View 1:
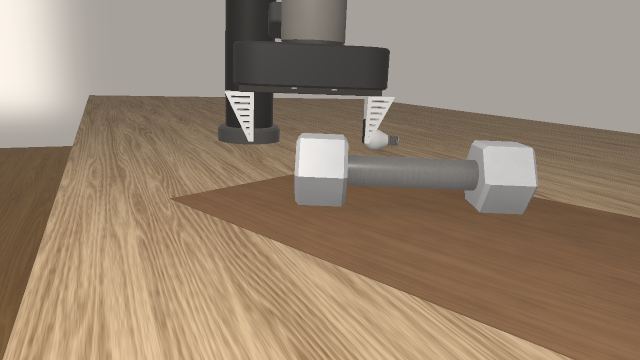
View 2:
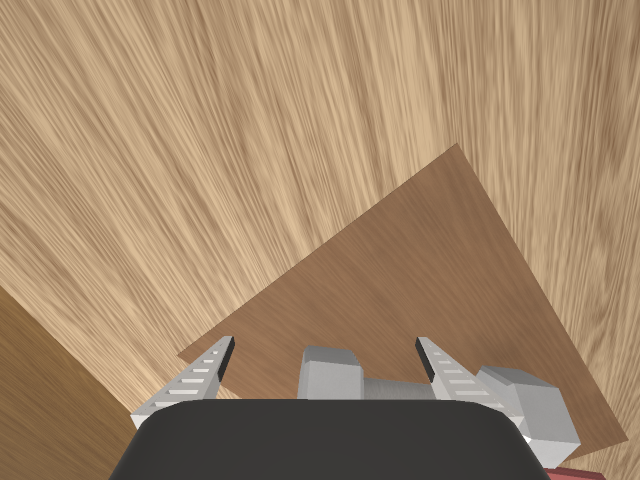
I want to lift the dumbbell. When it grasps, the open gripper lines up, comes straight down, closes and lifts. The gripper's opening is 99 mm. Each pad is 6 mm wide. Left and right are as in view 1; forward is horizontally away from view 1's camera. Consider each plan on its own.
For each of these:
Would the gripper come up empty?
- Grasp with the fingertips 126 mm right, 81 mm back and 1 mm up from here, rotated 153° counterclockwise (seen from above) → Yes
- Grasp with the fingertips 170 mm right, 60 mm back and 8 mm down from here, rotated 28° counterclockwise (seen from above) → Yes
